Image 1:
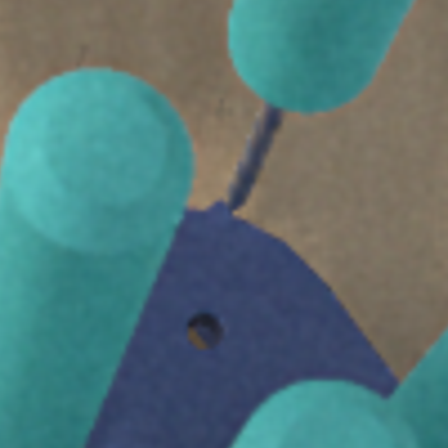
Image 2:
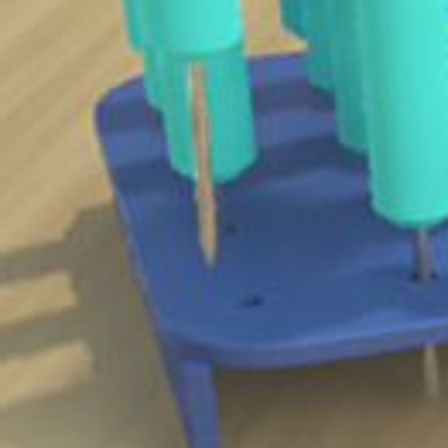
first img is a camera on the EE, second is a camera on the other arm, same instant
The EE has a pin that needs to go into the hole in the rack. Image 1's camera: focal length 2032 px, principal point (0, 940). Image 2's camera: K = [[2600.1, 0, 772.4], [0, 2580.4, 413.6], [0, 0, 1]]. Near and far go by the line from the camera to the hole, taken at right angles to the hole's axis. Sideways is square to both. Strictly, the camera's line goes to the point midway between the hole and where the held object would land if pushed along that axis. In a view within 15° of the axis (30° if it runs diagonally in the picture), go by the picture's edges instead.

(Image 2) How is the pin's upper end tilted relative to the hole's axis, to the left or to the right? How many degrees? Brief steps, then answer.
Tip at (211, 265)
30 mm back along its center line: (192, 30)
If it were straight, that would be at (182, 31)
The difference has a component of 10.0 px to the right
At about 8.95 px/mm, that's 10.0 / 8.95 = 1.1 mm
Its upper end leans asin(1.1 / 30) = 2° that way, so its tip points to the left
So: right, 2°
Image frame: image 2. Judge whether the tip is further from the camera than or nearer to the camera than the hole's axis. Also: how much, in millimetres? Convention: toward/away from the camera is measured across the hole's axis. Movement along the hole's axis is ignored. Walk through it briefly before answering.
Image 2: tip at (211, 265), hole at (249, 301)
Image 1: tip at (230, 210), hole at (206, 331)
Let g be the gap along the axis, d the offset away from image 2's camera, and s the offset to the right in image 2
s ≈ -4.0 mm
In image 2 it looks 4.7 mm out along the axis: 0.89 g + 0.45 d = 4.7
In image 1 it looks -2.8 mm across the axis (right is positive): 0.84 d - 0.54 s = -2.8
Solving: g = 8.3 mm, d = -5.9 mm
So: nearer, 5.9 mm
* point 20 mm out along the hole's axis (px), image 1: (256, 234)
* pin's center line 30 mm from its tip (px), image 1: (307, 31)
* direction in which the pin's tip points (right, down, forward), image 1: [-0.06, 0.05, 1.00]
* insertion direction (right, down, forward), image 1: [-0.09, 0.07, 0.99]
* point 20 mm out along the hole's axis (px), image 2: (232, 154)
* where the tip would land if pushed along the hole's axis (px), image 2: (218, 326)
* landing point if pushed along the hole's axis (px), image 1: (211, 251)
